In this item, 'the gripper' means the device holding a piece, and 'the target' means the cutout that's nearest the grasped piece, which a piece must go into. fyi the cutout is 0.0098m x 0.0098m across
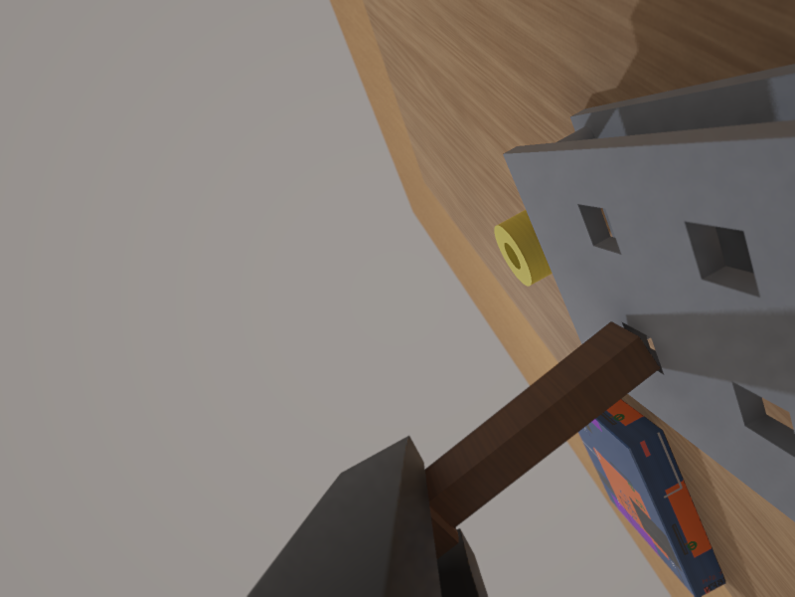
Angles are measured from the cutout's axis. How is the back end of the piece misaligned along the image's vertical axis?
Tilted down
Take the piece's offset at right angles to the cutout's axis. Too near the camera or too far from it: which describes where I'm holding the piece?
Too near the camera.
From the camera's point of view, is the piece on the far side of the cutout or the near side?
The near side
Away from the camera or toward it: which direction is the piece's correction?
Away from the camera.
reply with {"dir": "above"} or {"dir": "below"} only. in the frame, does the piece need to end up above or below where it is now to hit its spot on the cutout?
{"dir": "below"}
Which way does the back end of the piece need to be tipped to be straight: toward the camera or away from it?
The back end needs to be tipped toward the camera.
